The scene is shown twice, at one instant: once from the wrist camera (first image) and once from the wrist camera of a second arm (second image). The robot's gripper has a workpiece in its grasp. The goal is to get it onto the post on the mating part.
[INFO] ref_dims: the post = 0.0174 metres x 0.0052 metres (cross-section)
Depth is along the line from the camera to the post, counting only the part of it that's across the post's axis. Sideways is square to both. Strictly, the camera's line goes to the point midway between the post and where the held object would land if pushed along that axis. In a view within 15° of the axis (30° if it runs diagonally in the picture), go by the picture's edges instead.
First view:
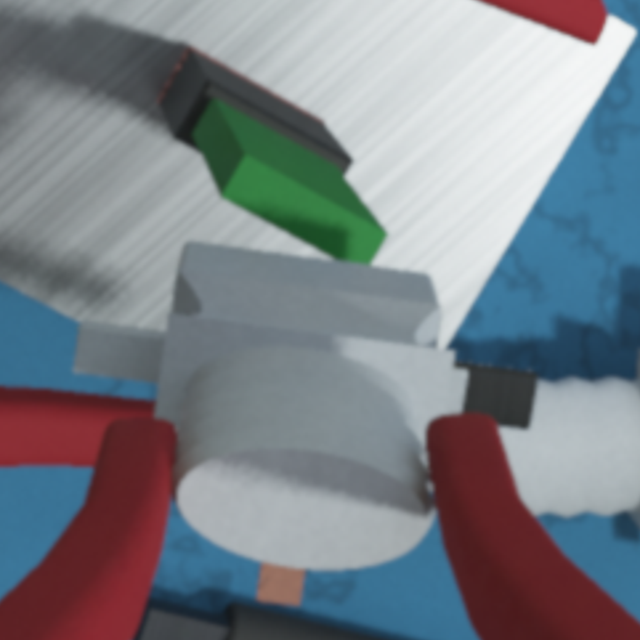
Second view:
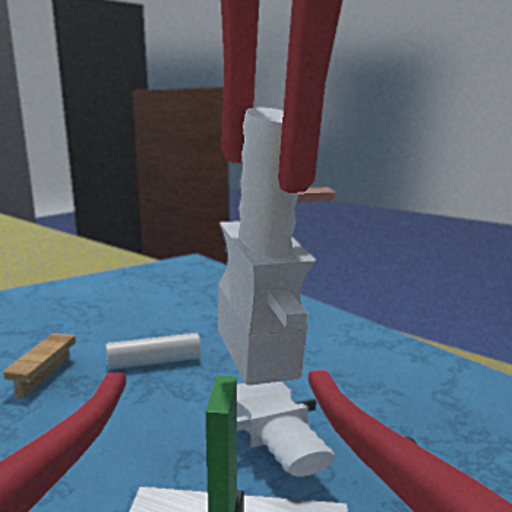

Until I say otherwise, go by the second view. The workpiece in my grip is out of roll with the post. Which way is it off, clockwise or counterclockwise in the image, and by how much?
Counterclockwise, by 22°.
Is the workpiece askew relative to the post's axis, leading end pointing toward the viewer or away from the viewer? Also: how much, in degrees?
Away, 7°
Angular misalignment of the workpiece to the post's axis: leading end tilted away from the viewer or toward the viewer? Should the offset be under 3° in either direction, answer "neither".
Away
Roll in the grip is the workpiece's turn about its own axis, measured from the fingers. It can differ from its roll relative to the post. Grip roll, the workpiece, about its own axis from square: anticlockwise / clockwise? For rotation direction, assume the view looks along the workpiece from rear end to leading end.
Clockwise
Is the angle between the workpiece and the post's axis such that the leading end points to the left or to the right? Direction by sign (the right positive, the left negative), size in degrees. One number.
-3
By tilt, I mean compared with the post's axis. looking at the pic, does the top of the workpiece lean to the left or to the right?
right
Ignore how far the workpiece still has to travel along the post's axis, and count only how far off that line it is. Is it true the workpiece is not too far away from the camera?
No
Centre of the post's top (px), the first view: (305, 216)
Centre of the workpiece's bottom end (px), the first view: (300, 317)
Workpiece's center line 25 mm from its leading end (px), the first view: (301, 395)
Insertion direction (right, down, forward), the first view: [-0.14, -0.21, 0.97]
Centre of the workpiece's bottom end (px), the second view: (256, 352)
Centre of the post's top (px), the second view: (222, 393)
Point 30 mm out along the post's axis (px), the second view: (220, 270)
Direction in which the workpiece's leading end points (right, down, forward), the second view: [-0.03, 0.89, 0.46]
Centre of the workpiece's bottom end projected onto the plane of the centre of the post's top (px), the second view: (256, 390)
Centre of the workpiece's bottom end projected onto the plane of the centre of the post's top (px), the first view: (287, 291)
